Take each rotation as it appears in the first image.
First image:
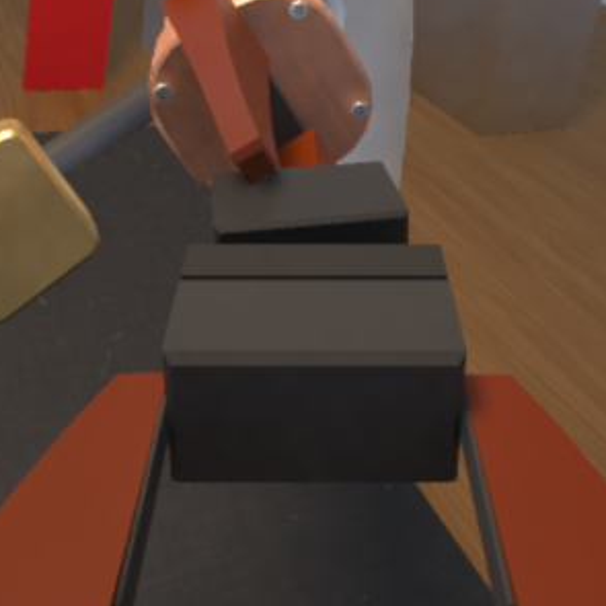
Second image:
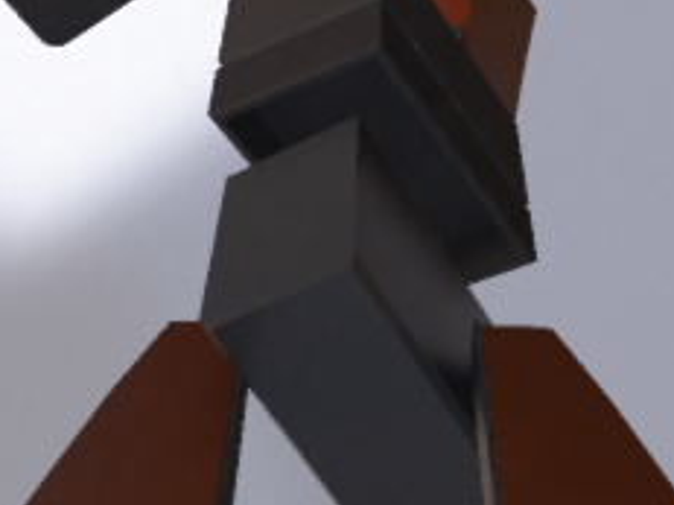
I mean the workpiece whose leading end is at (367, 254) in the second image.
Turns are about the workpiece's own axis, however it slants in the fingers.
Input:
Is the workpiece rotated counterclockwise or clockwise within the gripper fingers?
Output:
Clockwise

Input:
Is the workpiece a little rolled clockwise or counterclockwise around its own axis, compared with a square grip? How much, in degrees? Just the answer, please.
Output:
30 degrees clockwise
